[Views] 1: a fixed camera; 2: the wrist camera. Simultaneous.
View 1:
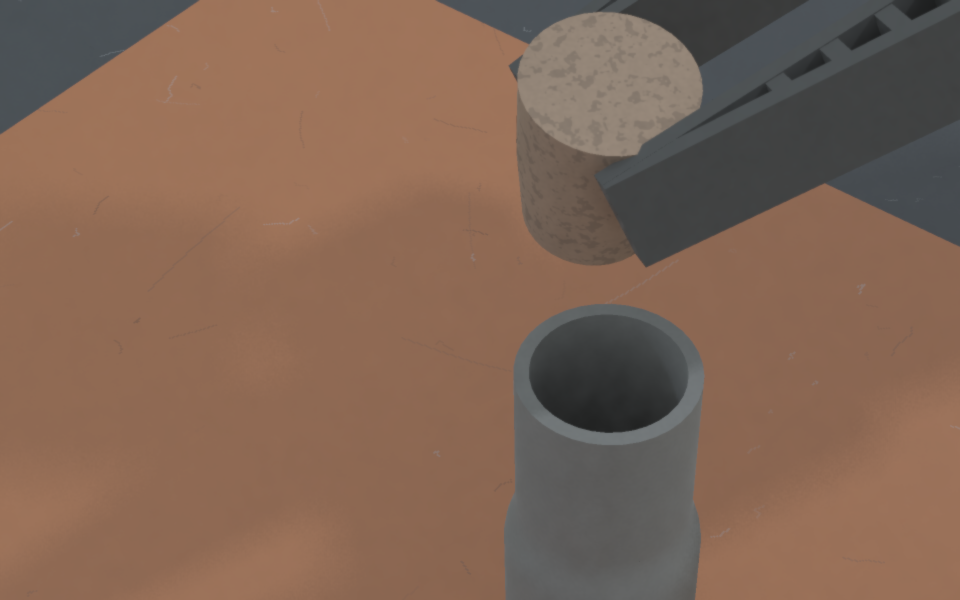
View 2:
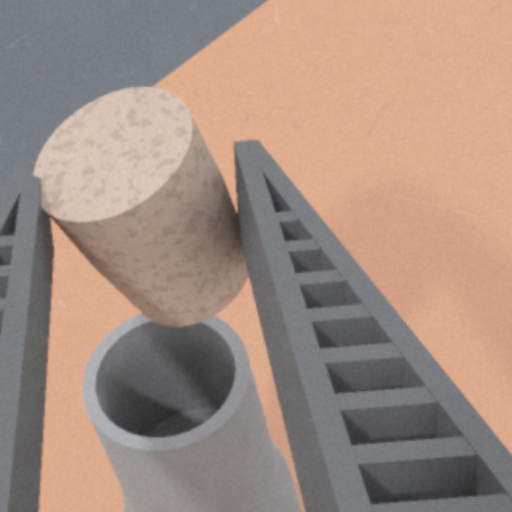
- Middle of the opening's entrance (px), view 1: [608, 371]
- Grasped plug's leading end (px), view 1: [589, 209]
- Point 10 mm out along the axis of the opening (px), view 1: [610, 329]
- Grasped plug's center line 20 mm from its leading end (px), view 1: [602, 128]
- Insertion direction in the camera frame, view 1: [0.02, 0.70, 0.71]
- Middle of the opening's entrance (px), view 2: [164, 375]
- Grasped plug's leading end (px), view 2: [191, 272]
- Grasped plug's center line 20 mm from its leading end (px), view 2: [140, 195]
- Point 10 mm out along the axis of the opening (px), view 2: [152, 342]
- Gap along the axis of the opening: 26.6 mm
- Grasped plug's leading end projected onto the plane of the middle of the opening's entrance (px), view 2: [220, 367]
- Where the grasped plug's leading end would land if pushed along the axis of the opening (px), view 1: [586, 328]
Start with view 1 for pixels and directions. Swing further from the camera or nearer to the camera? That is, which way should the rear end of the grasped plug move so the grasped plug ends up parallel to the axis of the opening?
Further
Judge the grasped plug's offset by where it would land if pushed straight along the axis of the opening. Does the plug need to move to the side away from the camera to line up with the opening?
No
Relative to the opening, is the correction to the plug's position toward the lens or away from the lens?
Toward the lens
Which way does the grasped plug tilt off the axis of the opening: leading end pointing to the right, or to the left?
Left
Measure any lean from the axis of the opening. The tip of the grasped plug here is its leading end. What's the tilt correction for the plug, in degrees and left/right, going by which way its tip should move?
5° right
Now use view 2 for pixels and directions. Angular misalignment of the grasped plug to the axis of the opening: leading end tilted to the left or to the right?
Right
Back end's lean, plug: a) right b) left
b
